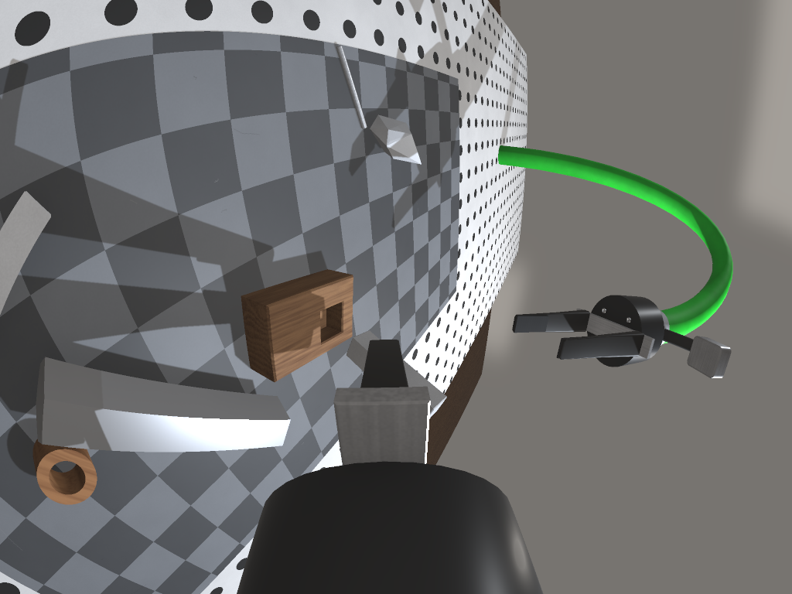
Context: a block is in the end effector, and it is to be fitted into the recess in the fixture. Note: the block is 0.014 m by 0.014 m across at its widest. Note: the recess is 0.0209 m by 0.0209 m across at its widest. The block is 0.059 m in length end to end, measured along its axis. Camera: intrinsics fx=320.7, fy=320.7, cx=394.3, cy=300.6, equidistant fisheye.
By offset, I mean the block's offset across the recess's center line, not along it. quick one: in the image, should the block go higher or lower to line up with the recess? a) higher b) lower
a
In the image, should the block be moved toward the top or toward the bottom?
Top
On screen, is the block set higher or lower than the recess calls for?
lower
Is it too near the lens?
Yes
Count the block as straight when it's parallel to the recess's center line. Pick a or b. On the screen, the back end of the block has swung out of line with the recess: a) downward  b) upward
a
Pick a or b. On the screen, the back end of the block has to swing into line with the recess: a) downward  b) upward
b
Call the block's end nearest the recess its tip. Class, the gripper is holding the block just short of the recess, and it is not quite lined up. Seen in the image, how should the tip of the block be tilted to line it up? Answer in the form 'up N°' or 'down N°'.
down 21°
